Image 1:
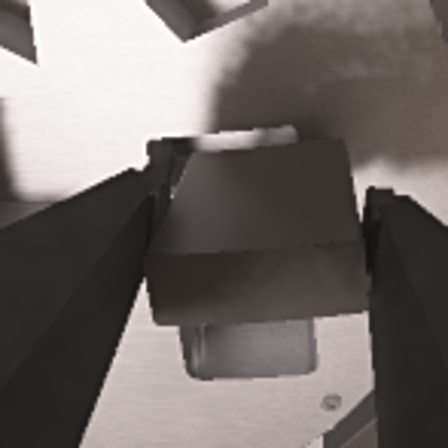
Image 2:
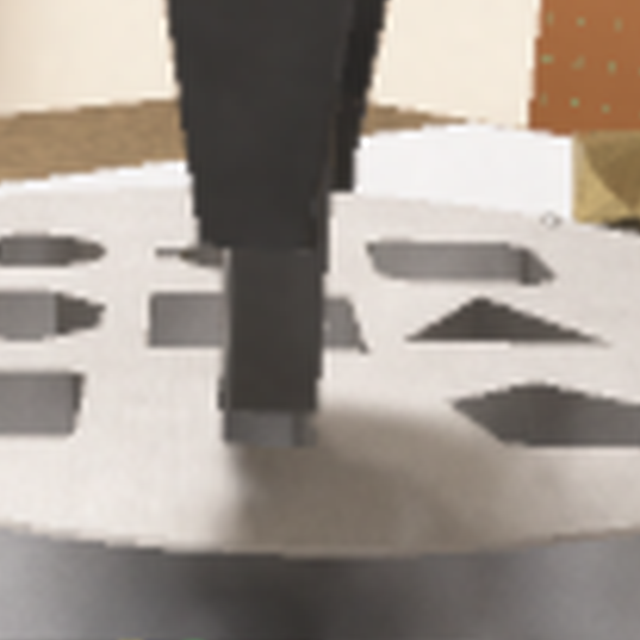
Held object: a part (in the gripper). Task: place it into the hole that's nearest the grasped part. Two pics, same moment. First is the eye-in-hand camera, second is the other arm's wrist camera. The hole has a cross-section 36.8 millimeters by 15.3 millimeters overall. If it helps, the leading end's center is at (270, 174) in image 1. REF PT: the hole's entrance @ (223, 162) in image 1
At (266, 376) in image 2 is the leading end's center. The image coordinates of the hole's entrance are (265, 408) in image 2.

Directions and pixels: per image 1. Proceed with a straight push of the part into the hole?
Not yet. Move the part 0.0114 m left and 0.0029 m to the far side. Then push it straight in.
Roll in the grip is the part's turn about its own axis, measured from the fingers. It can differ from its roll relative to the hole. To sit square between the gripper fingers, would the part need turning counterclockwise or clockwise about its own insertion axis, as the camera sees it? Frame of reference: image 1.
Clockwise
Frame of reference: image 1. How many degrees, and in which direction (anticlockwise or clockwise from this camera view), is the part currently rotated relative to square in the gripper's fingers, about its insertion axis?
12.3°, anticlockwise
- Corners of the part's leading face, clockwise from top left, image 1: (189, 152), (346, 136), (351, 194), (197, 208)
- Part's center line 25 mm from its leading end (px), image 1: (264, 219)
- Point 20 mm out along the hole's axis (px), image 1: (213, 194)
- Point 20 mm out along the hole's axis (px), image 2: (270, 290)
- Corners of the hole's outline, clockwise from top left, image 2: (217, 373), (304, 375), (319, 447), (220, 444)
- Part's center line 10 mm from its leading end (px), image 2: (269, 314)
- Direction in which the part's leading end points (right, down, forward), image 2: [-0.02, 0.93, 0.37]
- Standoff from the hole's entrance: 0.0092 m
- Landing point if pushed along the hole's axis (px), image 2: (263, 431)
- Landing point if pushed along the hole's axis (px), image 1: (272, 160)
